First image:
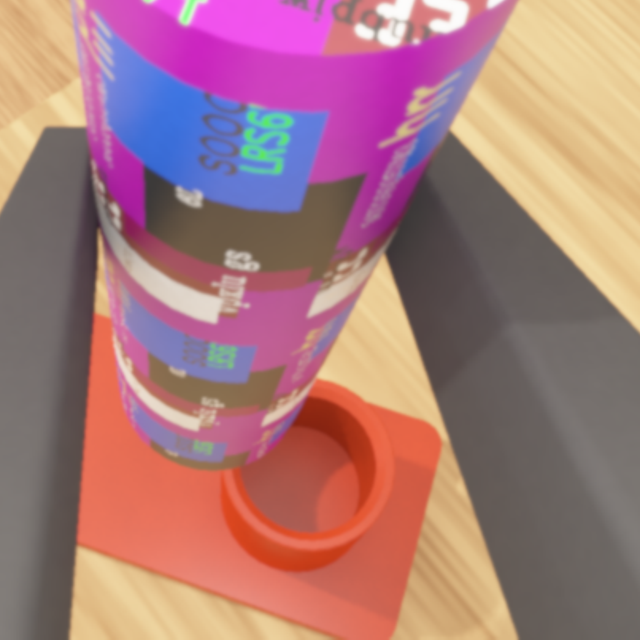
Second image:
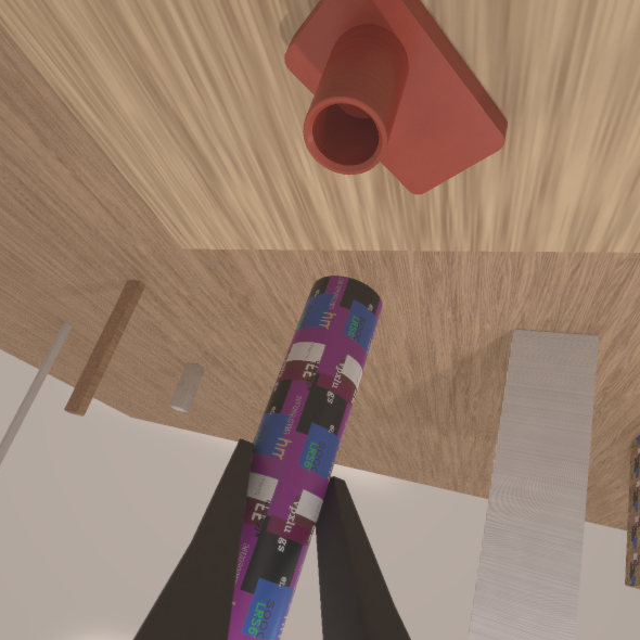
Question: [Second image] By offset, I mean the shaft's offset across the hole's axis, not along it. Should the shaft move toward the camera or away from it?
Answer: toward

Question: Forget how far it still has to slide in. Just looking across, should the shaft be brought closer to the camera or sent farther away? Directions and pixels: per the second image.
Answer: closer

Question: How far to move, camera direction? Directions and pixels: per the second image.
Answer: 3.1 mm toward the camera.

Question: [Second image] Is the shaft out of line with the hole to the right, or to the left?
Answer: right

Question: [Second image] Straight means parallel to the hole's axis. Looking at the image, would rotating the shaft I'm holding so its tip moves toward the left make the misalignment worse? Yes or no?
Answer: No
